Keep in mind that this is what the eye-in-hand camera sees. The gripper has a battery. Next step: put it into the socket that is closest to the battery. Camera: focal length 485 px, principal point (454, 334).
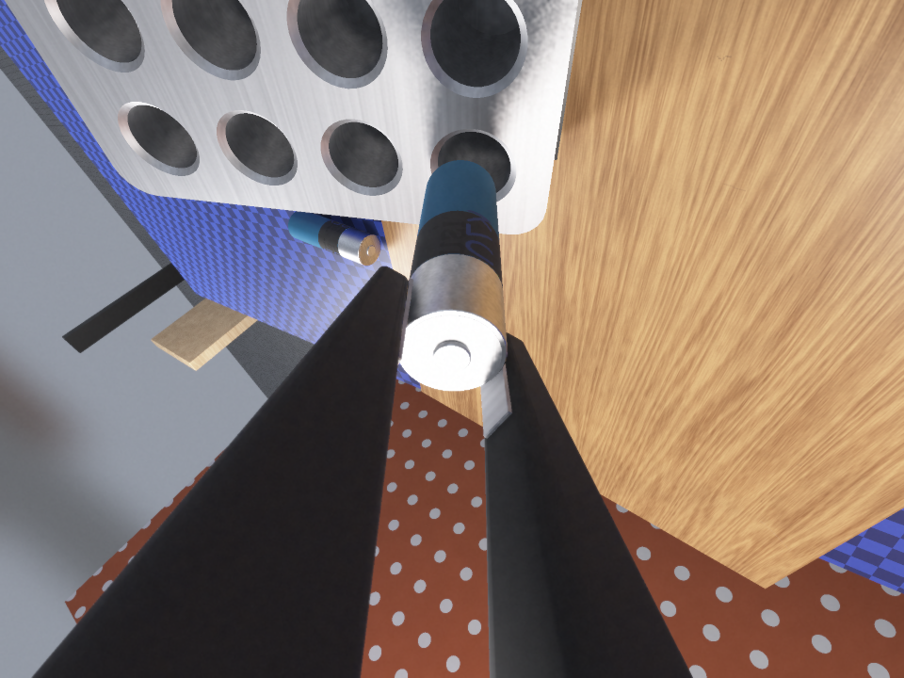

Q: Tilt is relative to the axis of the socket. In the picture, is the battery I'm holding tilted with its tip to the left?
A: Yes

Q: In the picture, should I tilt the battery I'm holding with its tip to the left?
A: No

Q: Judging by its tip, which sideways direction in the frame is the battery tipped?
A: Left

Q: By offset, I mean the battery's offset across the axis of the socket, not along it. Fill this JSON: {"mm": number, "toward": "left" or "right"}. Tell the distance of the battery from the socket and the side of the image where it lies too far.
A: {"mm": 1.4, "toward": "left"}

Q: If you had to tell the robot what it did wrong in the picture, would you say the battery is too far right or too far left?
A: I'd say it's too far left.

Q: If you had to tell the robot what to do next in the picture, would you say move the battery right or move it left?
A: I'd say move it right.

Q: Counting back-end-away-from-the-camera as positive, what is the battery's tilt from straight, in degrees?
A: -14 degrees

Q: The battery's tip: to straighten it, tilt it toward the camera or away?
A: Toward, by 14°.

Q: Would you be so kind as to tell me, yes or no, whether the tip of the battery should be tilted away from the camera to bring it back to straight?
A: No
